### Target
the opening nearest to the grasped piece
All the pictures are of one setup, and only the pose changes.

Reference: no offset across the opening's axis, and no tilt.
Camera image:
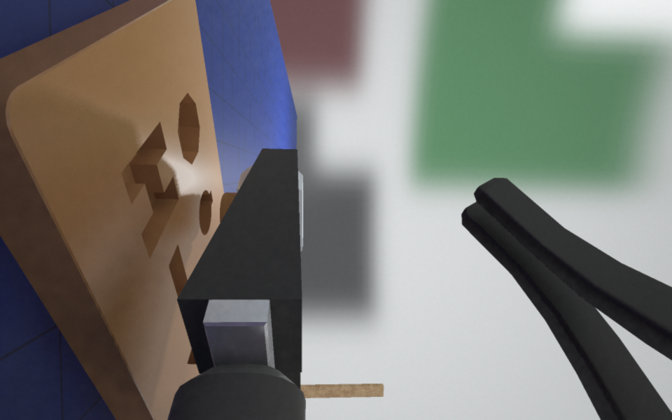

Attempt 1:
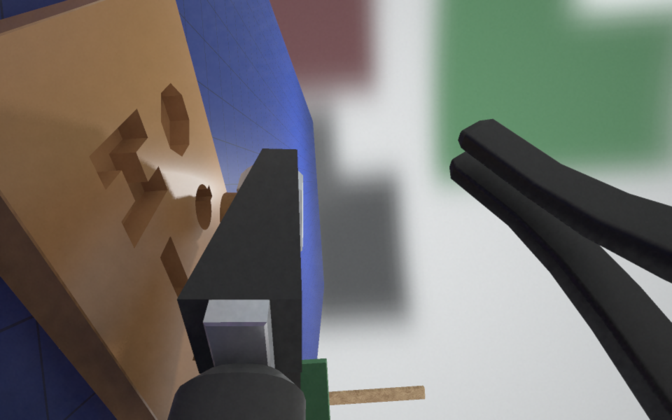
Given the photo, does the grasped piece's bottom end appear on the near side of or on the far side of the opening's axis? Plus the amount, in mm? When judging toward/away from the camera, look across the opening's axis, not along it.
3.6 mm to the far side

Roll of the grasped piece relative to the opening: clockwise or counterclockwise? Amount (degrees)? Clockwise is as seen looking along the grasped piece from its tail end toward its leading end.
1 degree counterclockwise

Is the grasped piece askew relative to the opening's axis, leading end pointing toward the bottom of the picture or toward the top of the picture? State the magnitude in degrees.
5 degrees up

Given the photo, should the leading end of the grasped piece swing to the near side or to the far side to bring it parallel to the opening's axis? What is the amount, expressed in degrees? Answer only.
4 degrees to the far side
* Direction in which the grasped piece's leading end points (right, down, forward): [-1.00, -0.02, -0.07]
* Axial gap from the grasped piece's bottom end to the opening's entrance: 7.8 mm

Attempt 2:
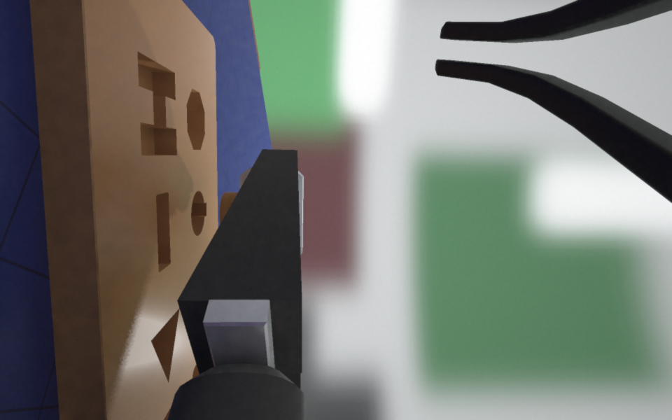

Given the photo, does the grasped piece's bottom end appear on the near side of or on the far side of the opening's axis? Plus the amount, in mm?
0.4 mm to the far side

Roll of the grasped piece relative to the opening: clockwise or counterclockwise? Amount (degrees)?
0 degrees

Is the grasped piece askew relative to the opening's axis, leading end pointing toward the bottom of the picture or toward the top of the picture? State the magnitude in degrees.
0 degrees

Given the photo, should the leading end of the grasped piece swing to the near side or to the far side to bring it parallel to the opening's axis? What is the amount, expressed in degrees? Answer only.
0 degrees
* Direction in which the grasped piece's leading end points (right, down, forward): [-1.00, -0.02, -0.06]
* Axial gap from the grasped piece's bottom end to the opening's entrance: 11.4 mm

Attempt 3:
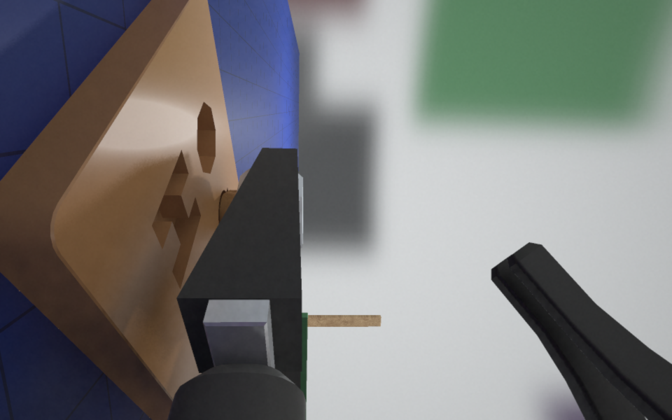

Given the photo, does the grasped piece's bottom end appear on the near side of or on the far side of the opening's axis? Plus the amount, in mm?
0.1 mm to the far side

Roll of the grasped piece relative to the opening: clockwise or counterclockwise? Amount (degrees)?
0 degrees

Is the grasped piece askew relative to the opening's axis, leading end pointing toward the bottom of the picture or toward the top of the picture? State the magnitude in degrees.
0 degrees

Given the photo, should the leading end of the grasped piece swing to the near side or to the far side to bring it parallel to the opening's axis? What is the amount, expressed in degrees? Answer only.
0 degrees
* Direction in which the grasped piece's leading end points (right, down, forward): [-1.00, -0.02, -0.07]
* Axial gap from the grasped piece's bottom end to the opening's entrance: 0.2 mm

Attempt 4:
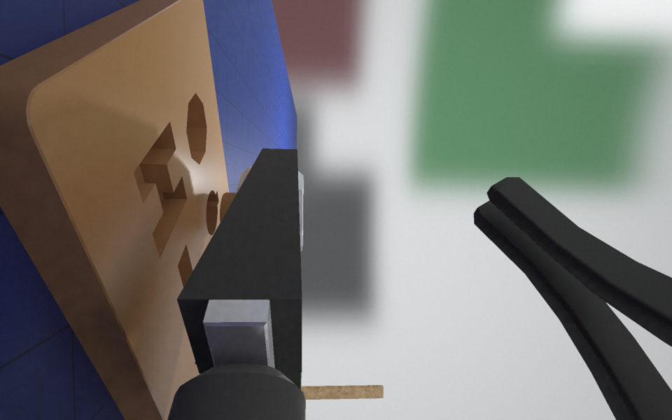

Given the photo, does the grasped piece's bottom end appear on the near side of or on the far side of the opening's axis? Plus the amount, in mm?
0.1 mm to the far side

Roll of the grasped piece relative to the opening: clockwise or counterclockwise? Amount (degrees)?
0 degrees

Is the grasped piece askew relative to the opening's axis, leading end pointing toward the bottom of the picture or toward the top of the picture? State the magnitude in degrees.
0 degrees

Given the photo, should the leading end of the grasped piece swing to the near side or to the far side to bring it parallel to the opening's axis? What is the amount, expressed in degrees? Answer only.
0 degrees
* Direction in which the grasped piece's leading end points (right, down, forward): [-1.00, -0.02, -0.07]
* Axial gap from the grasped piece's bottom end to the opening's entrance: 5.4 mm

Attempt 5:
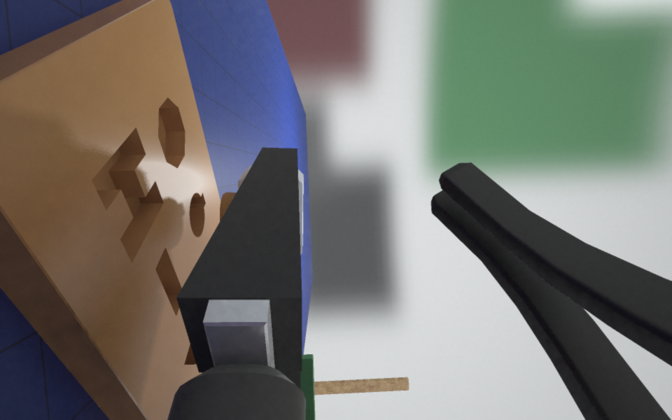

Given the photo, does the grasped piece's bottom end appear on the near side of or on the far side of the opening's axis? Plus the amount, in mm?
1.8 mm to the near side

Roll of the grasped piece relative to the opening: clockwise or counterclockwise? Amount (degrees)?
14 degrees clockwise

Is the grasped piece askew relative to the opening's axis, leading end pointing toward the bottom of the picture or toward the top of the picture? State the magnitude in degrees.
3 degrees up

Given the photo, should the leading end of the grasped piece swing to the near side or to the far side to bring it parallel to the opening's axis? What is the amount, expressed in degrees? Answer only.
3 degrees to the far side
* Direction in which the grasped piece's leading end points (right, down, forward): [-1.00, -0.02, -0.07]
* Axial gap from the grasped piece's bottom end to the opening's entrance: 12.7 mm

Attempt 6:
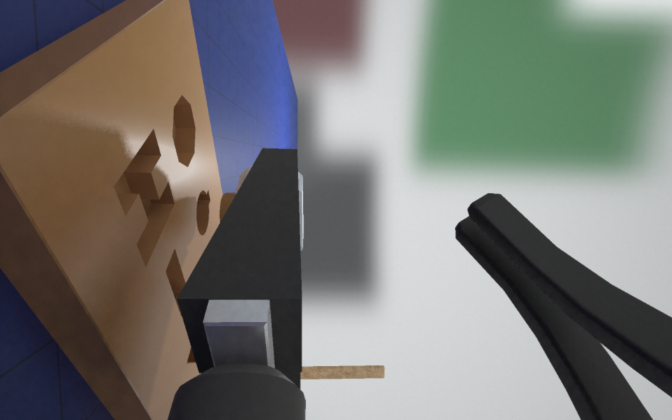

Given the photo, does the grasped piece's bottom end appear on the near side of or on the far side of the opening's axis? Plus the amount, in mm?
0.0 mm

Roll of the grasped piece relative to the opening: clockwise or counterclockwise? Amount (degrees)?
0 degrees

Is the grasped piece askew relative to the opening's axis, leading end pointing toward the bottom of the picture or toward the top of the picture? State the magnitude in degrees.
0 degrees

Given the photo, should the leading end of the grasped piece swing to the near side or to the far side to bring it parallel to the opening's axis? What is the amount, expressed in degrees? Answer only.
0 degrees
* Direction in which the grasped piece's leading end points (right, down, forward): [-1.00, -0.01, -0.06]
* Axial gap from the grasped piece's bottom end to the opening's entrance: 9.5 mm

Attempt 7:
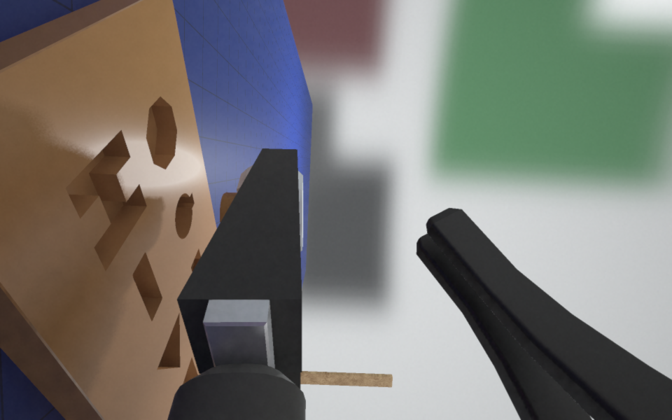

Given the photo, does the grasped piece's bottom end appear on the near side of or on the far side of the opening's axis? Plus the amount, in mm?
2.1 mm to the far side

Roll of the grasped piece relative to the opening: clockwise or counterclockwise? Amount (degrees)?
2 degrees clockwise

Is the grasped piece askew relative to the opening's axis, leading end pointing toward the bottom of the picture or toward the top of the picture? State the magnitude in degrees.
2 degrees down

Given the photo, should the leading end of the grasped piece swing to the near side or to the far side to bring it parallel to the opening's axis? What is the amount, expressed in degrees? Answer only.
2 degrees to the far side
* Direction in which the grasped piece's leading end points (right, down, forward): [-1.00, -0.02, -0.07]
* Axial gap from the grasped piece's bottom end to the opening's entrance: 17.1 mm
